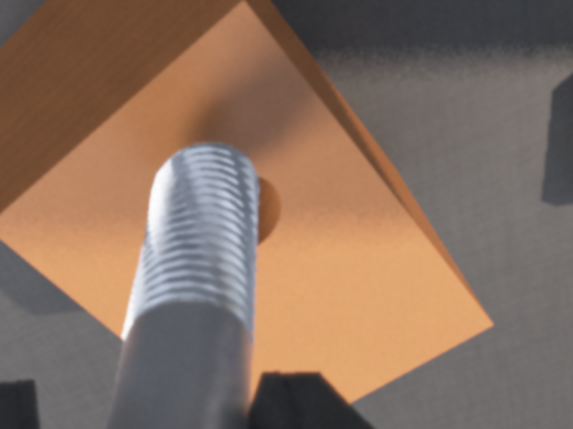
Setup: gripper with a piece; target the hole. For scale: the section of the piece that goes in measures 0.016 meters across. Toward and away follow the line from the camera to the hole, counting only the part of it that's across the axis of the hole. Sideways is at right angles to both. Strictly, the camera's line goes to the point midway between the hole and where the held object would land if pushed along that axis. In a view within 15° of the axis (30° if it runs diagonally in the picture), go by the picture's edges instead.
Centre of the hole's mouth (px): (229, 219)
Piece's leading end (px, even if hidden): (205, 187)
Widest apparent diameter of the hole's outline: 108 px
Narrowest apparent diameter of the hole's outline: 79 px
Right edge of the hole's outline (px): (280, 197)
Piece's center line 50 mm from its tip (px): (181, 390)
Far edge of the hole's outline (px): (242, 254)
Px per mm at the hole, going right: 6.3
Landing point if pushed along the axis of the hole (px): (195, 158)
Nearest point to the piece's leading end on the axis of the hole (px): (240, 248)
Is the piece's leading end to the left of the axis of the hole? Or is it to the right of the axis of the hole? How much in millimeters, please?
Left, 1.7 mm
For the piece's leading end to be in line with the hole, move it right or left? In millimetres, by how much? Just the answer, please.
Right, 1.7 mm
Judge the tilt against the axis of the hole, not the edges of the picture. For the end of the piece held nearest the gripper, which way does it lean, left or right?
left
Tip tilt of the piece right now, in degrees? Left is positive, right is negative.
-12°
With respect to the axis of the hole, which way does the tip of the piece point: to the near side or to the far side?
Far side
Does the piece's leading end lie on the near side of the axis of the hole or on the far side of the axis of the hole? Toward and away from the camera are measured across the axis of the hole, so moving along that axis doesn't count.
Near side
